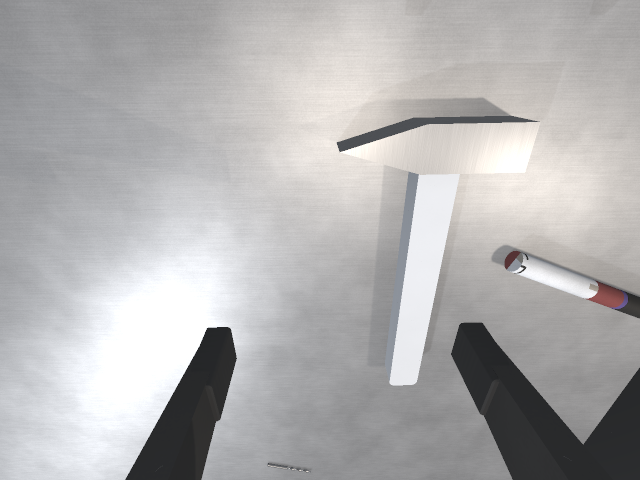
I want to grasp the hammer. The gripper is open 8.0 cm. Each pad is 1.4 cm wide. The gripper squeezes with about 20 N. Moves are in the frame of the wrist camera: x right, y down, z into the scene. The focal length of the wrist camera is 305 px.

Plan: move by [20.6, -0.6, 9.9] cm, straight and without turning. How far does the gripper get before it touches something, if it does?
All the way
